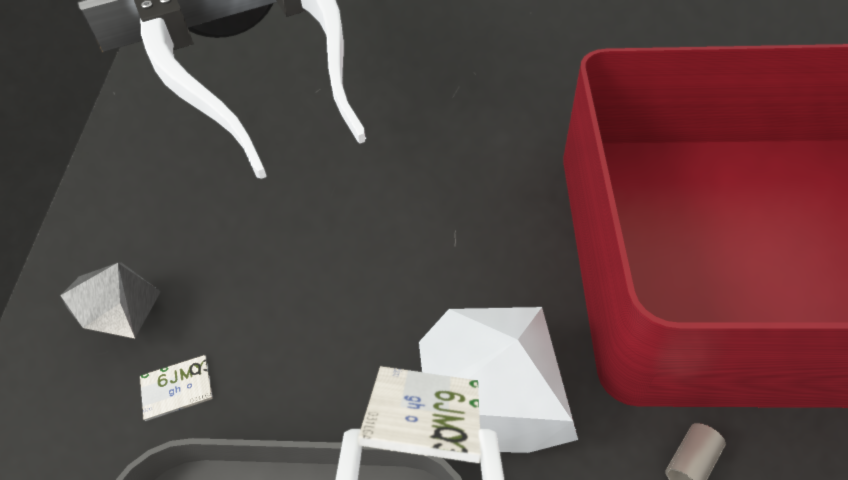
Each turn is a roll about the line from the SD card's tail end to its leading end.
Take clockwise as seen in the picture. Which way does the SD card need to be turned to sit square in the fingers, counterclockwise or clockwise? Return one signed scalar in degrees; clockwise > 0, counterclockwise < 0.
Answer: -7

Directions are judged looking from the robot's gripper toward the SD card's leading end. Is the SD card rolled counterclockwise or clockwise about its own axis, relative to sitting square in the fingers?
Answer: Clockwise
